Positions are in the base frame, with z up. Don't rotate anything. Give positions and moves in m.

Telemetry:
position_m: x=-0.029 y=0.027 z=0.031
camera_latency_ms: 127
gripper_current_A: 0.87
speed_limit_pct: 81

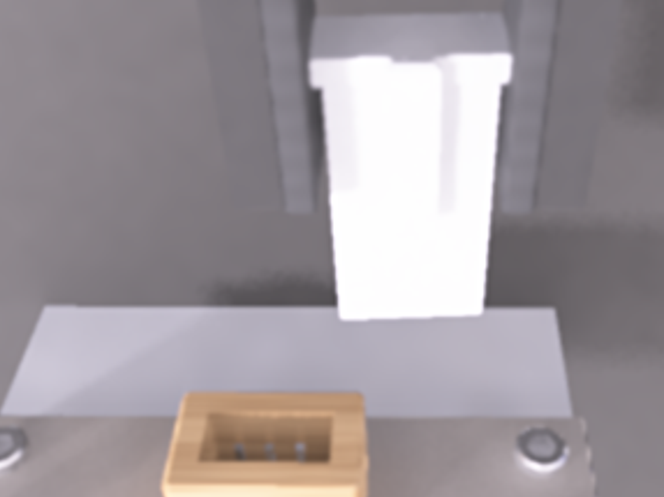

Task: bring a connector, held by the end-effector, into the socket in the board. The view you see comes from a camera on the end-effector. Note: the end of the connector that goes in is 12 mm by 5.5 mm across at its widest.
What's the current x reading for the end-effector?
-0.029 m
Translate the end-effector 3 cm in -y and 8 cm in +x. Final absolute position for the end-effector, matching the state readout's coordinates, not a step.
x=0.051 y=-0.003 z=0.031
